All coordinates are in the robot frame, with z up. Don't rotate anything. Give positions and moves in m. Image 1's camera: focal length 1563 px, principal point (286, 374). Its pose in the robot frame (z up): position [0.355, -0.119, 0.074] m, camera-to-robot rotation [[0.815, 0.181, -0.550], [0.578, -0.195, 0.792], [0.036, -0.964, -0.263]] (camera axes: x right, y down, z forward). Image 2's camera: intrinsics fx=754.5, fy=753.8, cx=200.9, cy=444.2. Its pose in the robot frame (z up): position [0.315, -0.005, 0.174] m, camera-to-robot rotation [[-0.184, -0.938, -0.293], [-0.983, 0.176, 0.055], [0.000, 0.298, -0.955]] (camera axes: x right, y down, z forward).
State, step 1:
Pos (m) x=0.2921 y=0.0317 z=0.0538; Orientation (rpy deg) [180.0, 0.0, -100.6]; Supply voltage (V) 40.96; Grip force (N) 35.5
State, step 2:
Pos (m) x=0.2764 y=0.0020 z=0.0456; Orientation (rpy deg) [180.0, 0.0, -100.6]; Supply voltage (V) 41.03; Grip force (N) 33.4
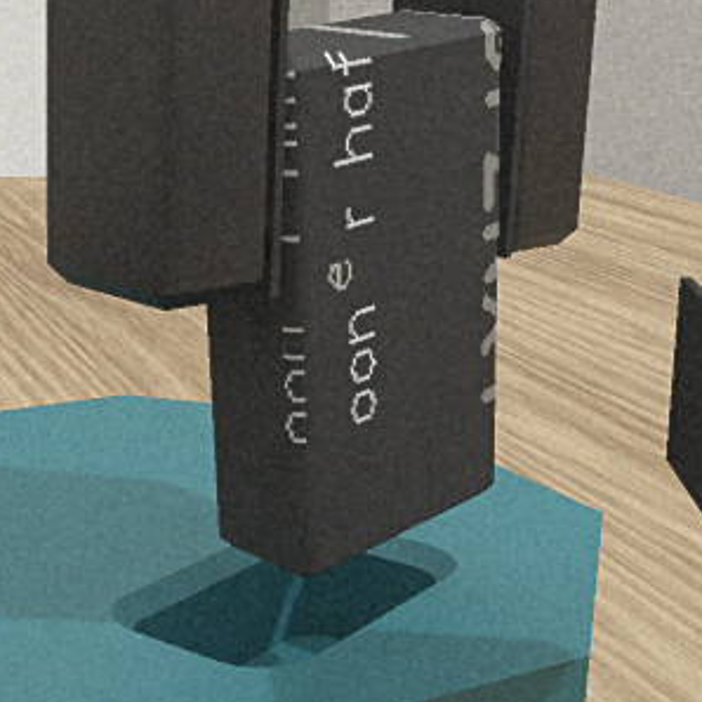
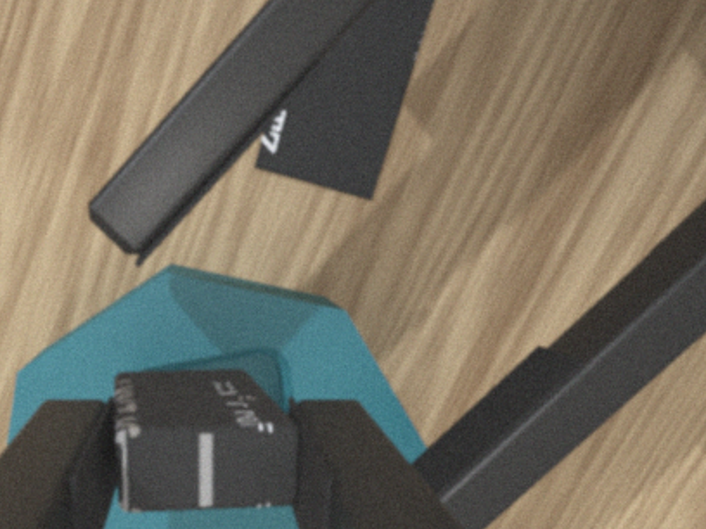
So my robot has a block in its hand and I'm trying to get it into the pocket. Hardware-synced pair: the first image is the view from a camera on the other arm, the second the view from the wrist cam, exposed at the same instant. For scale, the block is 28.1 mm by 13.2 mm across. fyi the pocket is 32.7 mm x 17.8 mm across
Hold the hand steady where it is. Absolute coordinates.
x=0.2764 y=0.0020 z=0.0456
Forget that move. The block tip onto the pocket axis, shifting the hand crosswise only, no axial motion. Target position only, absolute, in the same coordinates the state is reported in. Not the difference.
x=0.2724 y=-0.0037 z=0.0456
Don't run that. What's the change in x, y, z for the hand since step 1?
x=-0.0157 y=-0.0297 z=-0.0082
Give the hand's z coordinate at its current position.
0.0456 m
